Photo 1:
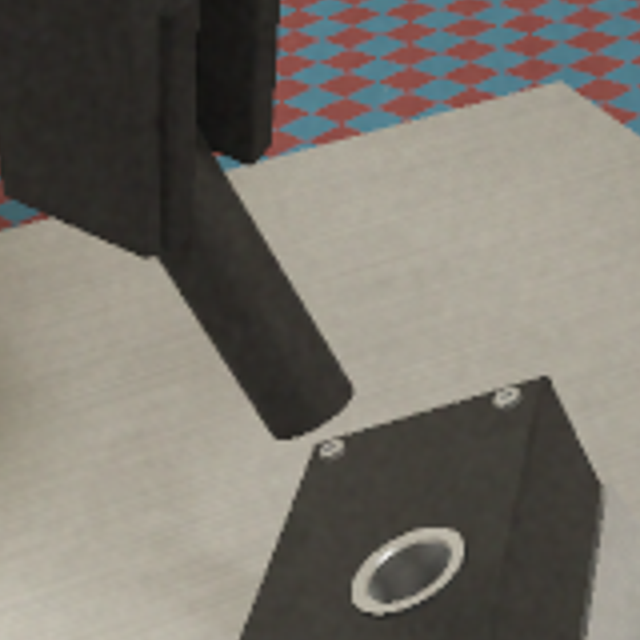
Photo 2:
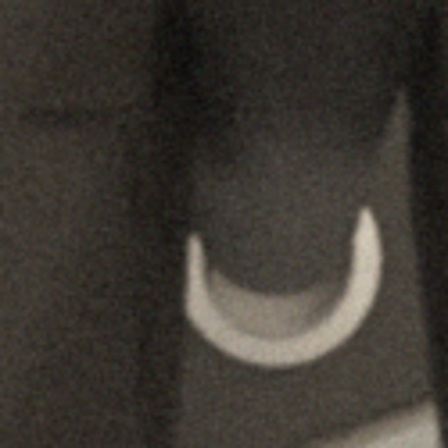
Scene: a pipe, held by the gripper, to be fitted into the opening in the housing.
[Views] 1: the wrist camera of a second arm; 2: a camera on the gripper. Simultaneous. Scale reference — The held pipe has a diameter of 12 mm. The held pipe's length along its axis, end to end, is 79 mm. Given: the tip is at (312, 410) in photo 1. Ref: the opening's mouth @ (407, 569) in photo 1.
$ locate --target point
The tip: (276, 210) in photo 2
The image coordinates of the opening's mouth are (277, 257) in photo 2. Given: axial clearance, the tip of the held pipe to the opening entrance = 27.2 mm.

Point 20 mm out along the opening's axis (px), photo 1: (339, 454)

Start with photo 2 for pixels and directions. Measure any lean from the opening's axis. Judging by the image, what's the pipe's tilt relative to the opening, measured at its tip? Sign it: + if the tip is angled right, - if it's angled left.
-2°

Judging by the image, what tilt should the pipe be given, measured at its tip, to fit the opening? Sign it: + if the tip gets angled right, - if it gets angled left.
2°
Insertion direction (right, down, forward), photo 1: [0.42, 0.73, 0.53]
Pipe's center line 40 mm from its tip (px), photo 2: (294, 62)
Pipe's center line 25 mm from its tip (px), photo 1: (206, 240)

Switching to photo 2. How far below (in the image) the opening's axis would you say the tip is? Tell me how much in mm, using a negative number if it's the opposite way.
0

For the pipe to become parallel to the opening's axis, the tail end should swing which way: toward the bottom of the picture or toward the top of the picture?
Down
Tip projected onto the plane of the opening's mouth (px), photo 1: (406, 569)
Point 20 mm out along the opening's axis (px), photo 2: (276, 225)
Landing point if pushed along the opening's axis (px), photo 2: (277, 256)
